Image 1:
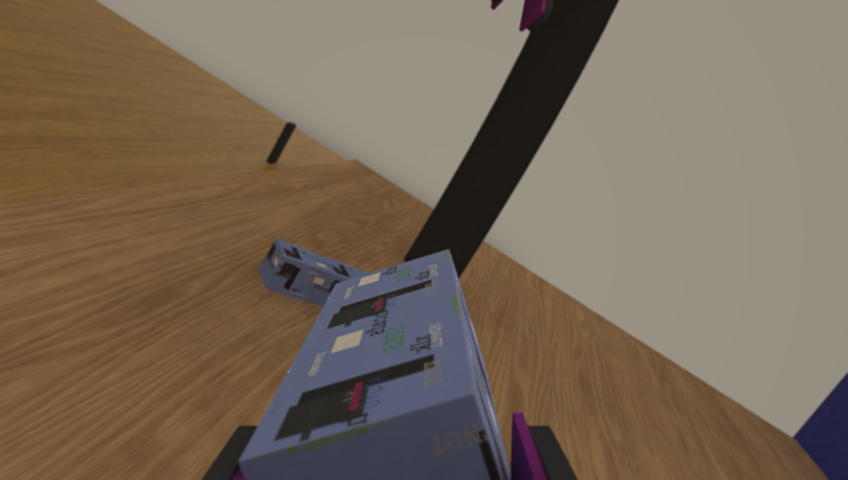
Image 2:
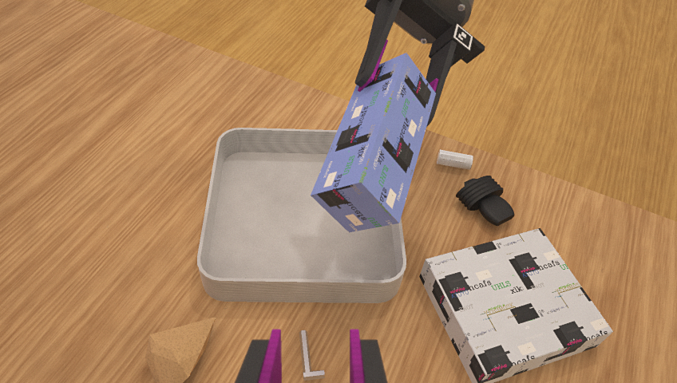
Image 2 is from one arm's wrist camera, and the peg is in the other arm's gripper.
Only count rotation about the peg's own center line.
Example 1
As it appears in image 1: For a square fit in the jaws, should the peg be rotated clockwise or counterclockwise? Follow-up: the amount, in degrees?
17° clockwise
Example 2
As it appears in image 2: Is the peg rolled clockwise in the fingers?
yes
